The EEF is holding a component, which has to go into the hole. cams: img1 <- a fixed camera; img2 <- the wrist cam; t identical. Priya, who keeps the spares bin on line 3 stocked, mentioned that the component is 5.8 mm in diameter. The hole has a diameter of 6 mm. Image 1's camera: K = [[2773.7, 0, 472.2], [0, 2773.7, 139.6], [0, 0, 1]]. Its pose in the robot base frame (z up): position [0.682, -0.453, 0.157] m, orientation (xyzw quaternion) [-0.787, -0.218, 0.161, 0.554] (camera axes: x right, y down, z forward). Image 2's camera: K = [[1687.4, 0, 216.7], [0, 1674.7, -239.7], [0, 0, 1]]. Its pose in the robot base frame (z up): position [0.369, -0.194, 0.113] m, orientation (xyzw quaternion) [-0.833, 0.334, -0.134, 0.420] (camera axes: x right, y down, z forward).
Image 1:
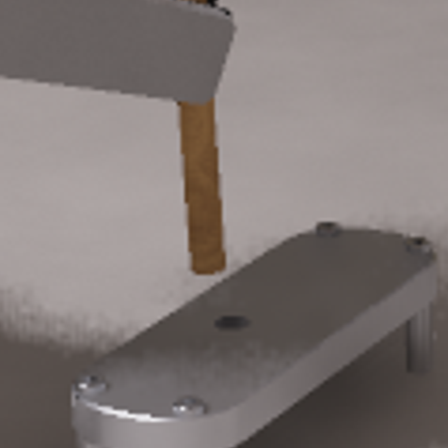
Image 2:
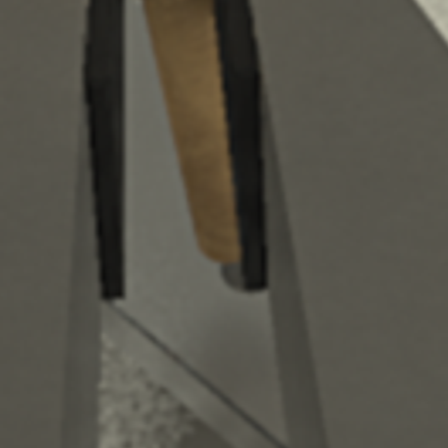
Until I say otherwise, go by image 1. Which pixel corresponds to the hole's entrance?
[232, 322]

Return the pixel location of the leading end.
[208, 269]

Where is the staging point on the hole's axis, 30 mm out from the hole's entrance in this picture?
[224, 149]

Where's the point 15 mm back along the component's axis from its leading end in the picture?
[201, 180]

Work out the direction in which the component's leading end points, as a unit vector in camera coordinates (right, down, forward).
[0.05, 0.96, 0.27]

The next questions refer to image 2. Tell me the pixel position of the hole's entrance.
[251, 266]

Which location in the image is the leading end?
[227, 235]

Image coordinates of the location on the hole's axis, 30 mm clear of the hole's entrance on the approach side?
[235, 49]

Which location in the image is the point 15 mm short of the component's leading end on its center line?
[205, 129]

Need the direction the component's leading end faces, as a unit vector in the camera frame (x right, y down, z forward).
[0.13, 0.77, 0.62]

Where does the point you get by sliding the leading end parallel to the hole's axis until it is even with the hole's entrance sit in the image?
[233, 296]

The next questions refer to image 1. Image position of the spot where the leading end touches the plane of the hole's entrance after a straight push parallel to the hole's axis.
[210, 321]

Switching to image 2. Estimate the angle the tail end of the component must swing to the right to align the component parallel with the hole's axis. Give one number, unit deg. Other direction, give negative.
4

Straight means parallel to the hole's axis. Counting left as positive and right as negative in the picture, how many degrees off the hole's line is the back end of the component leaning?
4°

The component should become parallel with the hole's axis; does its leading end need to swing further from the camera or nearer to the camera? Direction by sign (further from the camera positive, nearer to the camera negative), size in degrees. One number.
-1

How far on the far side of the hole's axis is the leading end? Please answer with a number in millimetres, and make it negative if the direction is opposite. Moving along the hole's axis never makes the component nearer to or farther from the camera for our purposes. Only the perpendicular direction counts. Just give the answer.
-3.1

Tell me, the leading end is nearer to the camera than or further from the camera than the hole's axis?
Nearer

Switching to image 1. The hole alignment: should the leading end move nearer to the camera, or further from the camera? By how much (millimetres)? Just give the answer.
1.1 mm nearer
